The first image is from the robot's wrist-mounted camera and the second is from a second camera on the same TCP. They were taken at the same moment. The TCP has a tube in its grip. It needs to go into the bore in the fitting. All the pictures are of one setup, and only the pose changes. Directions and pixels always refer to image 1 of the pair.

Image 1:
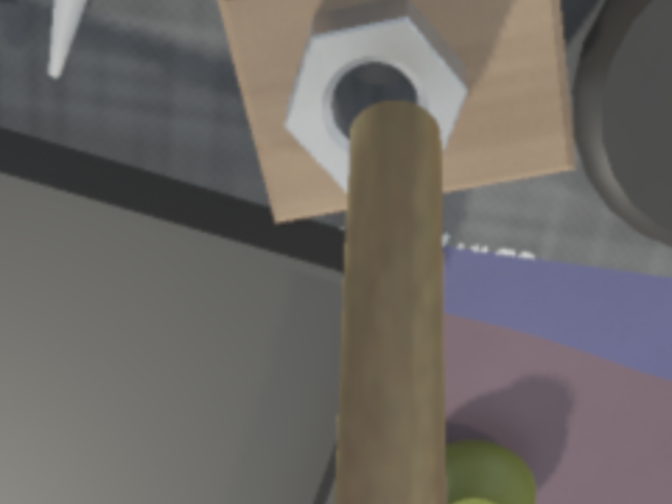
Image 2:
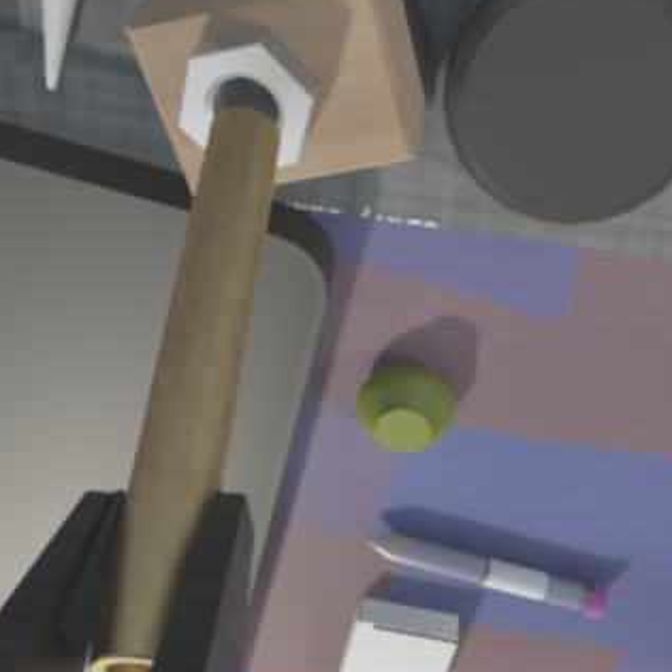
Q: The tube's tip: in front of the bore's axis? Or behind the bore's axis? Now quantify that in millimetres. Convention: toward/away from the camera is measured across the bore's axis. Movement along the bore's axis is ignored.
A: in front, 1 mm
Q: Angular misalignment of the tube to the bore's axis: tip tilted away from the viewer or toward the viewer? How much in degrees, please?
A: toward, 18°
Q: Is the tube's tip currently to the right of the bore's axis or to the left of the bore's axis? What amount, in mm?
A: right, 3 mm
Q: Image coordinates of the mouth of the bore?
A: (374, 109)
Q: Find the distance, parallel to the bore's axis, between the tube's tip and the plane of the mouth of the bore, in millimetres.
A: 13 mm

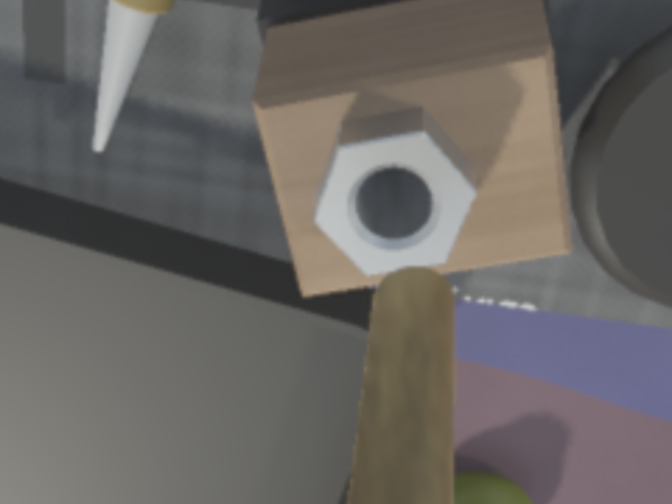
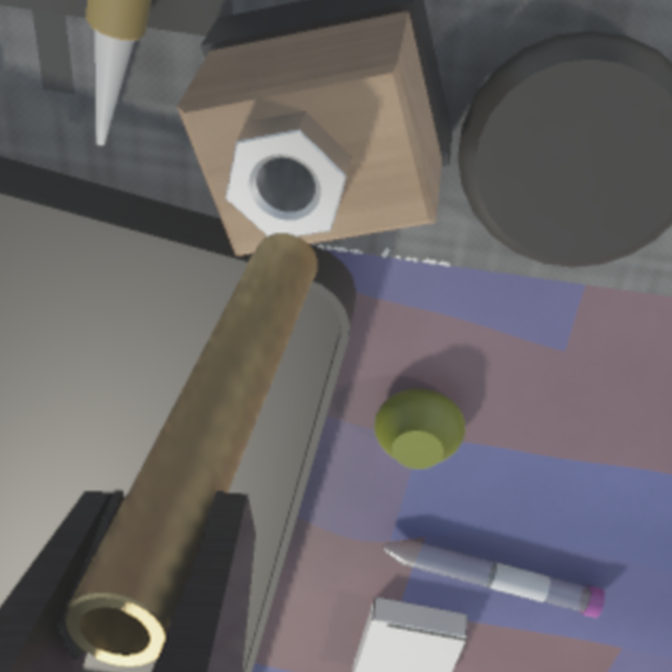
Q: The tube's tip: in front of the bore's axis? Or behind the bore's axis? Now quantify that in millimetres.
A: behind, 4 mm
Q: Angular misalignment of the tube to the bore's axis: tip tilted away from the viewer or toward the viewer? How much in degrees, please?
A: away, 5°
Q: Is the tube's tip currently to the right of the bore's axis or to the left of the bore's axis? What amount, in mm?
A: right, 3 mm
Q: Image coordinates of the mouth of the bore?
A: (393, 207)
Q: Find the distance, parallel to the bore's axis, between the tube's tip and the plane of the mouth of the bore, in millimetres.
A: 23 mm

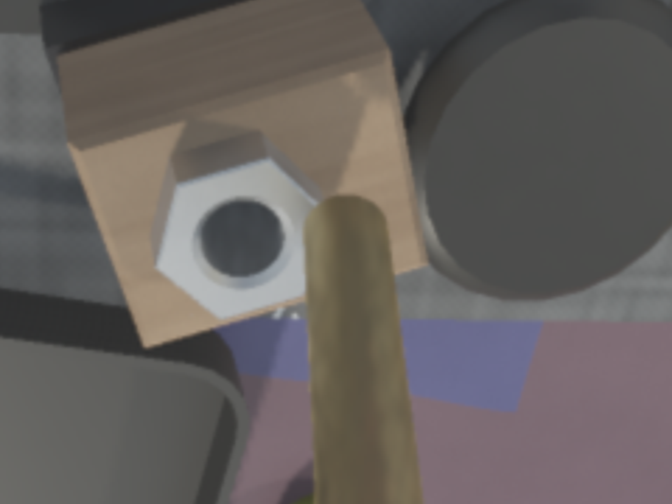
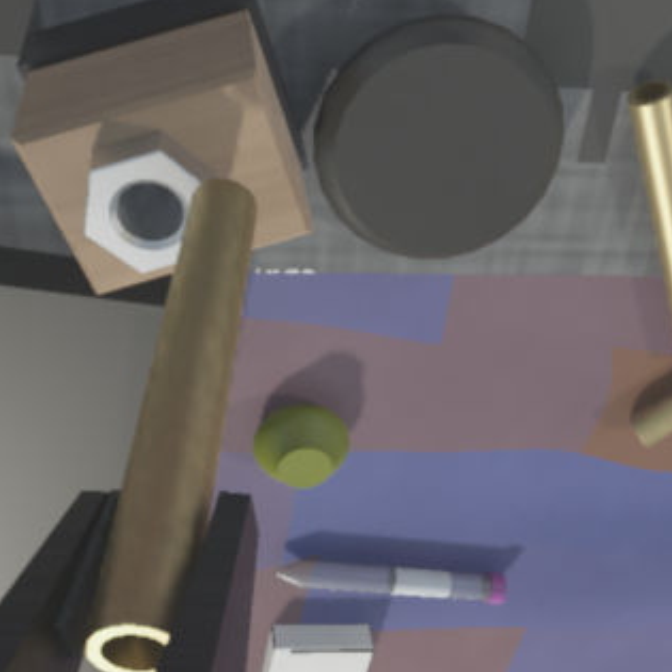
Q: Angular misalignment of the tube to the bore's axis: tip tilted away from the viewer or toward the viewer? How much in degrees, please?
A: toward, 1°
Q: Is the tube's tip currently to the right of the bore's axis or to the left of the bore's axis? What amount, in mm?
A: right, 15 mm
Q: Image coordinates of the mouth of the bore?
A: (243, 243)
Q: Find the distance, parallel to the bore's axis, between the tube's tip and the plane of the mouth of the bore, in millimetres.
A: 5 mm

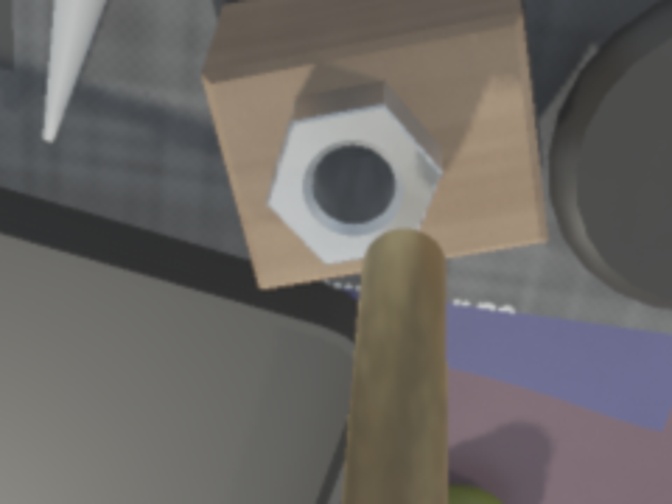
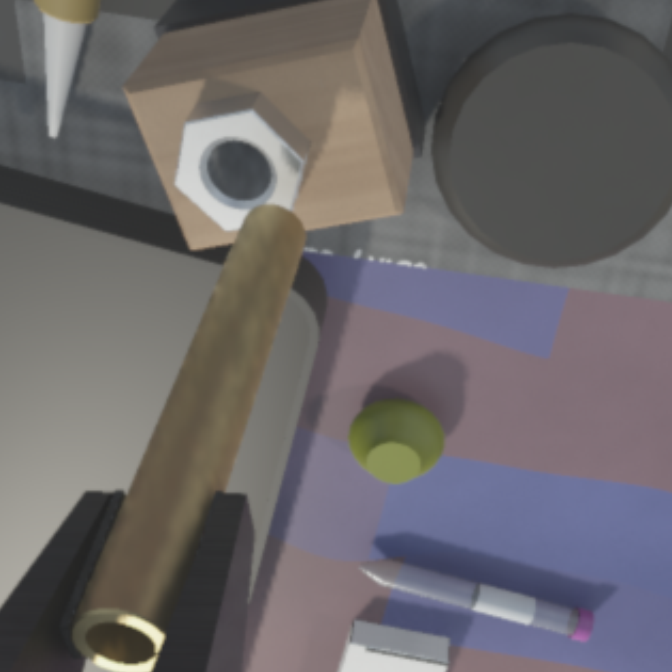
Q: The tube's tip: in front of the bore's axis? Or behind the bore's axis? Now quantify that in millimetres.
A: behind, 8 mm
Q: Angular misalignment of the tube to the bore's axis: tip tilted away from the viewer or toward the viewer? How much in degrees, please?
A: toward, 2°
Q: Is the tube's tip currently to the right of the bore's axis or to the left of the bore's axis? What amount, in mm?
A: right, 8 mm
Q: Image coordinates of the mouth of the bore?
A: (353, 189)
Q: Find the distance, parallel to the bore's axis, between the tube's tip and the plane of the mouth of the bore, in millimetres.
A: 10 mm

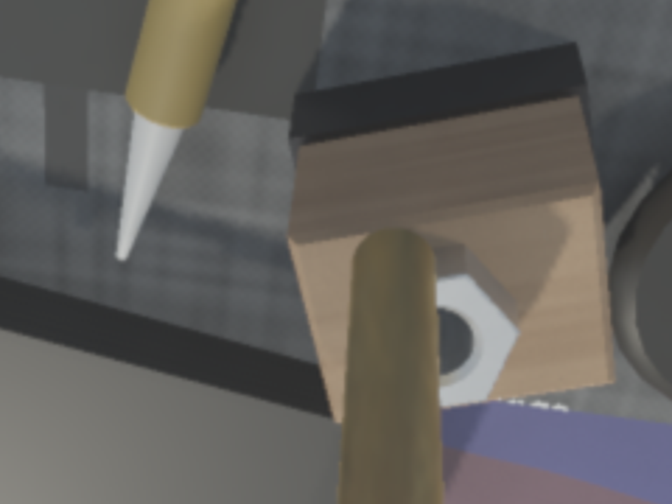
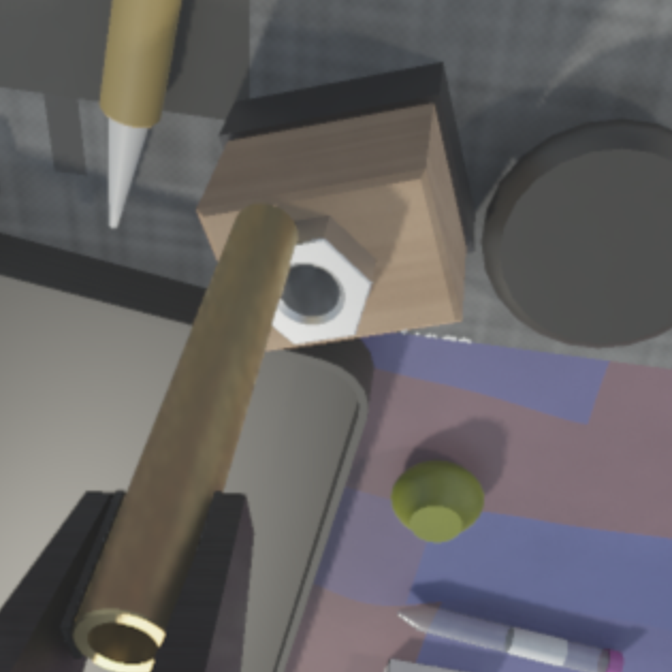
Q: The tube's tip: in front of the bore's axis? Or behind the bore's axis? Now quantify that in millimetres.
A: in front, 15 mm
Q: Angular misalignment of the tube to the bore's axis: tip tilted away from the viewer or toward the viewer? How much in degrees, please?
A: 0°
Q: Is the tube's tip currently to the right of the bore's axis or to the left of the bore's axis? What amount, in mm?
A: left, 6 mm
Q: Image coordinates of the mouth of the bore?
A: (433, 347)
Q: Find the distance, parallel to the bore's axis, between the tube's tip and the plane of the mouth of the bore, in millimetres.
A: 1 mm
